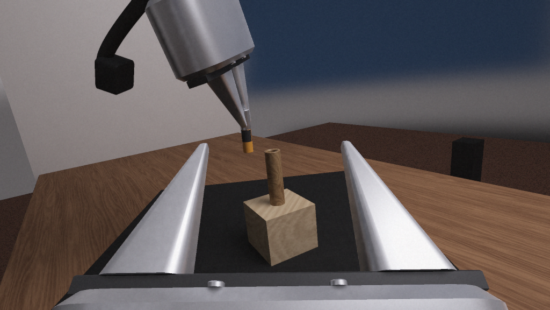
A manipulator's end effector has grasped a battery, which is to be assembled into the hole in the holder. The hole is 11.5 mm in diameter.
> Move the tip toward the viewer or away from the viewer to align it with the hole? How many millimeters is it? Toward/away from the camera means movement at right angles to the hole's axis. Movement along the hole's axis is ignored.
Hard to tell from this view: somewhere between 8 mm away and 27 mm away. I'd look again from closer, or from another side.
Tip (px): x=248, y=151
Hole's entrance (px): x=272, y=150
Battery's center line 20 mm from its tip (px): x=246, y=133
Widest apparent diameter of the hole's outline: 10 px
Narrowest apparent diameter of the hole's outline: 3 px
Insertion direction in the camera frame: [0.10, 0.96, 0.27]
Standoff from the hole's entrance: 5 mm
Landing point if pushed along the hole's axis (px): x=248, y=156
